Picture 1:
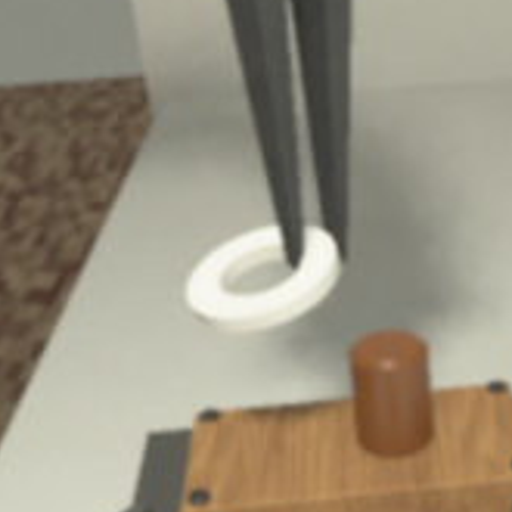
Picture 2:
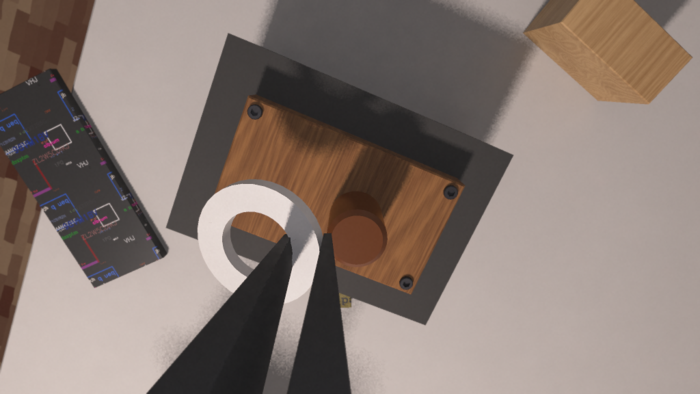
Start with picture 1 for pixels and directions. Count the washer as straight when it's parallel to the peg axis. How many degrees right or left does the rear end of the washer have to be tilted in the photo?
12° right.
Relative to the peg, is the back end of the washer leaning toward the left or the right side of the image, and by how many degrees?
Toward the left side, 12 degrees
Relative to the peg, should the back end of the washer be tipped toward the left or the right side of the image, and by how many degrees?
Toward the right side, 12 degrees
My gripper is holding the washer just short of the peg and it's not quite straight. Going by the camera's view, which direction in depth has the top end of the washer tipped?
Toward the camera
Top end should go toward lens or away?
away
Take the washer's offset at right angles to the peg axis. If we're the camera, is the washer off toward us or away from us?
toward us
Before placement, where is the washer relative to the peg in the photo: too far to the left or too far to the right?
It's too far to the left.
